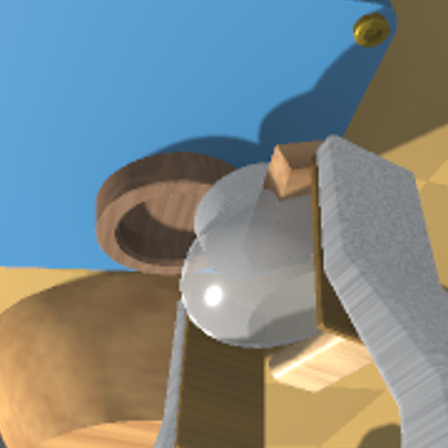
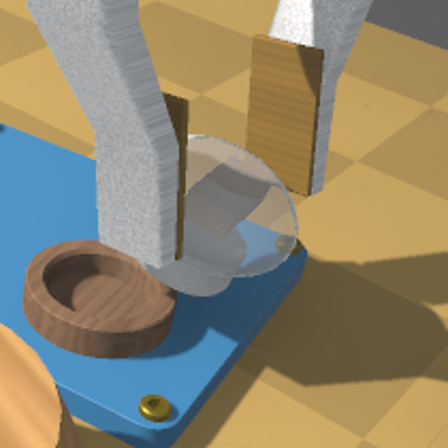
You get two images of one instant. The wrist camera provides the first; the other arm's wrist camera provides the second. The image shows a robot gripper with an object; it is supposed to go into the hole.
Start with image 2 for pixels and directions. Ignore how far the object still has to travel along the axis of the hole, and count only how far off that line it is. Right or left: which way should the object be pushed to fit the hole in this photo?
It should be pushed to the left.
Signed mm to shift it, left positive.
16 mm
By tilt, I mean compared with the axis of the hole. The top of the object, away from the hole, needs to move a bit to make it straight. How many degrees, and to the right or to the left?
15° to the left
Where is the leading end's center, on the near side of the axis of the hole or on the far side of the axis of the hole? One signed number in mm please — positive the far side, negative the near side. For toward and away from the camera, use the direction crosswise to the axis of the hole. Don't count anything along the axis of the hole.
10
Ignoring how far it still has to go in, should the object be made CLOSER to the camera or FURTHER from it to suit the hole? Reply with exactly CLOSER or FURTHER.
CLOSER
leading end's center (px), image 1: [248, 204]
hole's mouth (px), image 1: [177, 231]
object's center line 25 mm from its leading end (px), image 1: [297, 296]
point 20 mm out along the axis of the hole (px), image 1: [185, 309]
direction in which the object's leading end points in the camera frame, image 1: [-0.40, -0.72, 0.57]
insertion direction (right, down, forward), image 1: [-0.15, -0.80, 0.58]
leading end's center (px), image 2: [178, 261]
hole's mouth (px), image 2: [101, 282]
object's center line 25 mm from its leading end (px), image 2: [226, 177]
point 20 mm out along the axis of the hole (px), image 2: [114, 209]
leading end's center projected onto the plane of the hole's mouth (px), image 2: [176, 272]
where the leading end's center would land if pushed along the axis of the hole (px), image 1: [246, 192]
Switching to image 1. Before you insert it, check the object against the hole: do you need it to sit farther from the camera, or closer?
Farther
